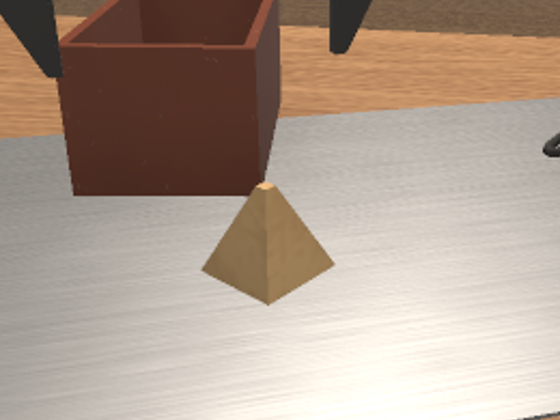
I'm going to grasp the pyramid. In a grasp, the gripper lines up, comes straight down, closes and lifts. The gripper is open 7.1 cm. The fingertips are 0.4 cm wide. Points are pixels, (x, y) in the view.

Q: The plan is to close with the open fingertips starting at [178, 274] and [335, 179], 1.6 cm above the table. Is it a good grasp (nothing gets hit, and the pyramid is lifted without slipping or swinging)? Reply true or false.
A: true
